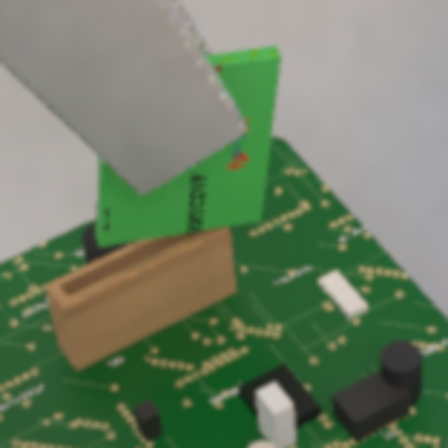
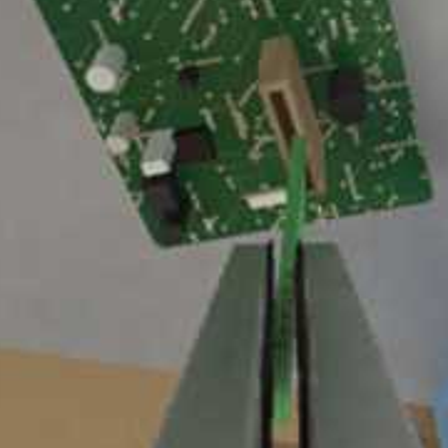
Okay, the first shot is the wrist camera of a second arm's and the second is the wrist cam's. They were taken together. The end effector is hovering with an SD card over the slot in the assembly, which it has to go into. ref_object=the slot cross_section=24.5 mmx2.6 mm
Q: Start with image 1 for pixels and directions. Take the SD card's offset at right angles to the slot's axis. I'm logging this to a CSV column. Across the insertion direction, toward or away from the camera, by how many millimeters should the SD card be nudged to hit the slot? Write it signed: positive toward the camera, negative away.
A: 2.2

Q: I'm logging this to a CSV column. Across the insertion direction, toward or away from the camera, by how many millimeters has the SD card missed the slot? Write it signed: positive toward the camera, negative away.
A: -2.2

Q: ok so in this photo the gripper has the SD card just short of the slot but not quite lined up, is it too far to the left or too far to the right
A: too far to the right

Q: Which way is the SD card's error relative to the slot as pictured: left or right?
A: Right

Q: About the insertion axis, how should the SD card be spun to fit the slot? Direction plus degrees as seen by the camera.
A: CCW 15°

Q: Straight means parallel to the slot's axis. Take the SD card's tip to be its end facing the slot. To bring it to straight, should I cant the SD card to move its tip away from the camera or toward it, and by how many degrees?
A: Tip toward the camera, 3°

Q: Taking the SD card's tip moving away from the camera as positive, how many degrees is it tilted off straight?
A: 3°

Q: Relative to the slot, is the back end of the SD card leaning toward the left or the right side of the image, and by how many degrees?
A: Toward the right side, 8 degrees

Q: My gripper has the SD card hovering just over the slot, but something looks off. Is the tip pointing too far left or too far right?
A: Too far left.
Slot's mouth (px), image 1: x=137, y=255
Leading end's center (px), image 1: x=179, y=229
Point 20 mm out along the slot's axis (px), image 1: x=120, y=153
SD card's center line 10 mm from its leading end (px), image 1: x=182, y=180
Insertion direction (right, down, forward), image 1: [0.04, 0.56, 0.83]
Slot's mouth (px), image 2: x=292, y=143
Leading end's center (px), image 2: x=299, y=178
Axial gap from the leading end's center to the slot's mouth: 1.8 mm
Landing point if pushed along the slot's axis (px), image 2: x=299, y=170
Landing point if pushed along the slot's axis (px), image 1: x=180, y=237

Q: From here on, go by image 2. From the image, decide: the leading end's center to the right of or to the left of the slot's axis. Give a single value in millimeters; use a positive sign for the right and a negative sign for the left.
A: 1.3

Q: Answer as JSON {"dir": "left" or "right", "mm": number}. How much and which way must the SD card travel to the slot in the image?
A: {"dir": "left", "mm": 1.3}

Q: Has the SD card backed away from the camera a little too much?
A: Yes

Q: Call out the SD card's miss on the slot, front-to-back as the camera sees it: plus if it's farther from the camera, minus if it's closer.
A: +6.7 mm
